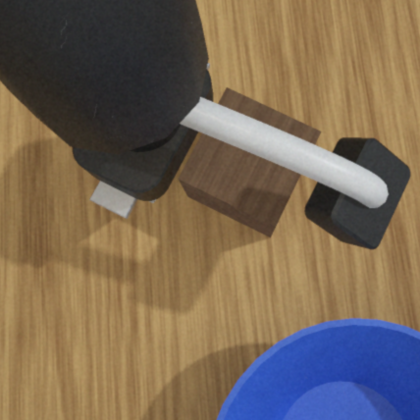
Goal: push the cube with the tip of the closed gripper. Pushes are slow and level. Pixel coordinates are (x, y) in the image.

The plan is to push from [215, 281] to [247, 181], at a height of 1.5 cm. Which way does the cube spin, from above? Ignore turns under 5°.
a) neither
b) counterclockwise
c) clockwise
a
